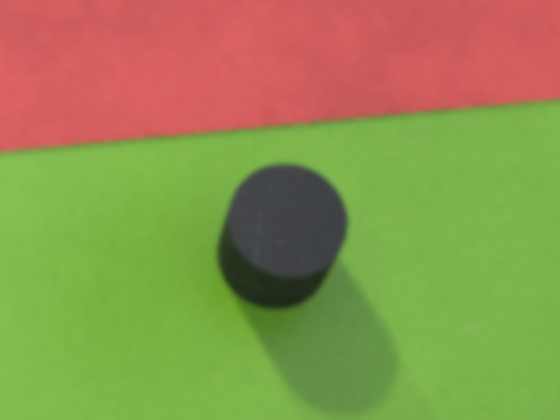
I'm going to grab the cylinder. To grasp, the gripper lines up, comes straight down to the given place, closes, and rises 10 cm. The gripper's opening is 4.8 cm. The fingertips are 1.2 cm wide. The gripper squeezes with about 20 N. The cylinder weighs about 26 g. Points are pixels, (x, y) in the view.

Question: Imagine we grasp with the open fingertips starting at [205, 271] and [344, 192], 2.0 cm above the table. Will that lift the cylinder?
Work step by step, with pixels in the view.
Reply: Way in: clear.
The fingers overlap it by 1.2 cm from their tips.
Width at the pads: 3.3 cm
Once gripped, the pads press on it head-on.
Weight: about 26 g
Center of mass: [280, 237], 0.2 cm horizontally from the middle of where it's gripped
The pads can hold that.
Answer: Yes
